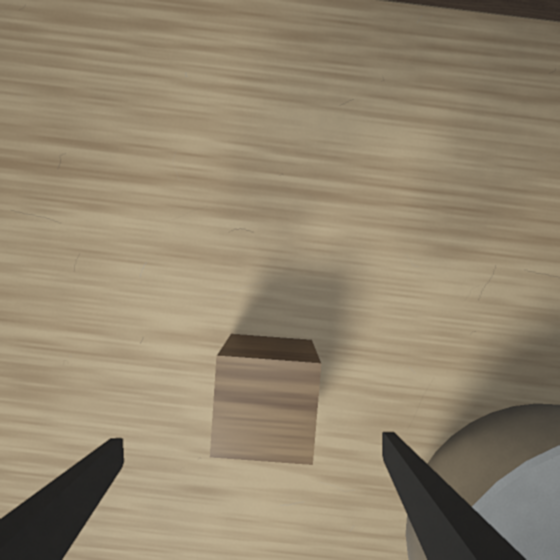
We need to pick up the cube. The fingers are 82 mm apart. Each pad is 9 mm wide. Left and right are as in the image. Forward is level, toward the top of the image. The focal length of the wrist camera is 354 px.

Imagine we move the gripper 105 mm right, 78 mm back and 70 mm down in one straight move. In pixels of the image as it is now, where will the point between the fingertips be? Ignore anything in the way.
(462, 520)

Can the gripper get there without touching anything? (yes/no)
no
